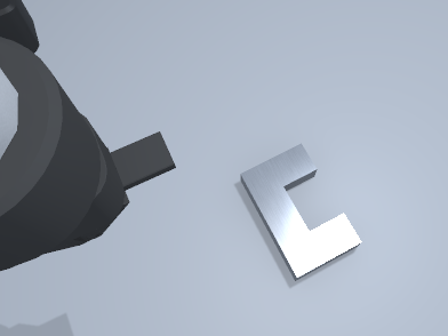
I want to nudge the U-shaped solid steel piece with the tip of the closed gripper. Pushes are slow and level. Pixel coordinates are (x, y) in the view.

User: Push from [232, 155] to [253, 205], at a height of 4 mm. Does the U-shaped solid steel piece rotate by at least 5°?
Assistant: Yes
